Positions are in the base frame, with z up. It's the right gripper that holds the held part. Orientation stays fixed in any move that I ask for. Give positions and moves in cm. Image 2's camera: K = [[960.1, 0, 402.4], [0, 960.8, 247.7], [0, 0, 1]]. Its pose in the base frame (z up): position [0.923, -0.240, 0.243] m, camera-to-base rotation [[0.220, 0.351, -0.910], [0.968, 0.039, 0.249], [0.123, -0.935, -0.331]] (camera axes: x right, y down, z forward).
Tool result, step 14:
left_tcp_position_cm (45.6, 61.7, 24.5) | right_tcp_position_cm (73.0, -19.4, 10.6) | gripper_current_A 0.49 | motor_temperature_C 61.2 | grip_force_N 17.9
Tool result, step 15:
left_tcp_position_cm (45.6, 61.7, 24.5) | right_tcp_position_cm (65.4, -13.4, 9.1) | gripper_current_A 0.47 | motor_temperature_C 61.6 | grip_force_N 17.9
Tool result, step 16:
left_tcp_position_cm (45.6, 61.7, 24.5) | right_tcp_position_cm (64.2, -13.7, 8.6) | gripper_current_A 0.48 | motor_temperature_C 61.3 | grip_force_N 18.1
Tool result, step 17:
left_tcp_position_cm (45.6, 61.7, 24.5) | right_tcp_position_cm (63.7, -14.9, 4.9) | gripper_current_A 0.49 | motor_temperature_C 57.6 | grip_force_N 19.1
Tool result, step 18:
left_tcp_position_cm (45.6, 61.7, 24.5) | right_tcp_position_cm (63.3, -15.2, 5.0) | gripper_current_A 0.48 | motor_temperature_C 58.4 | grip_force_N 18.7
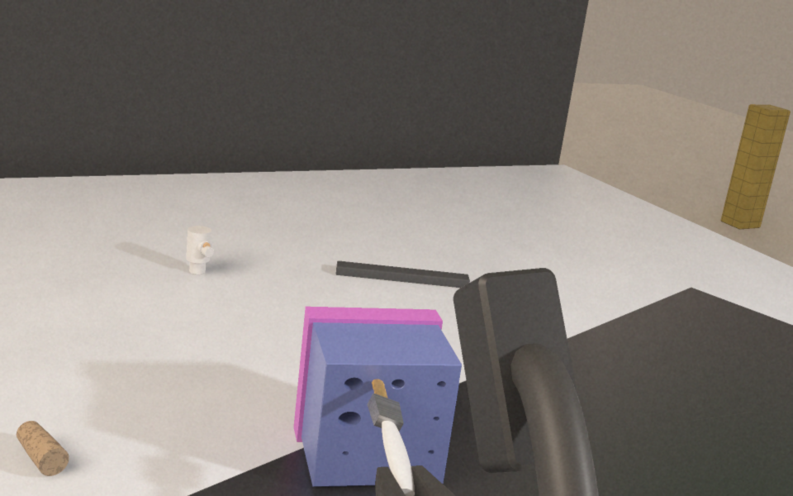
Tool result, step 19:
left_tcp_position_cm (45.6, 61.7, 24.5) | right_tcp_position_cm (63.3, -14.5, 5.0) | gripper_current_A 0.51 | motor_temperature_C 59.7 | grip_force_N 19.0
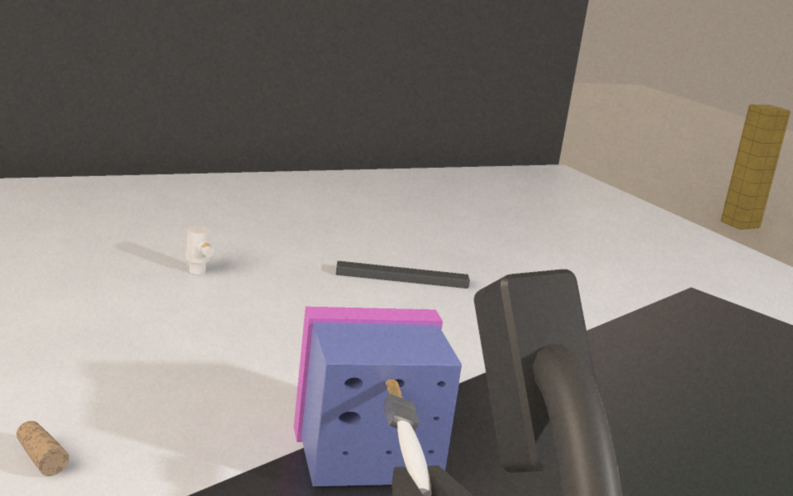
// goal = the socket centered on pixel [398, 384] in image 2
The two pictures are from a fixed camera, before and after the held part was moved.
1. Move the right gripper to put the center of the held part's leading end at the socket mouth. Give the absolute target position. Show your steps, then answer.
Now at (63.3, -14.5, 5.0)
Move by (-0.2, 0.3, -0.1)
x: 63.3 - 0.2 = 63.1
y: -14.5 + 0.3 = -14.2
z: 5.0 - 0.1 = 4.9
Answer: (63.1, -14.2, 4.9)
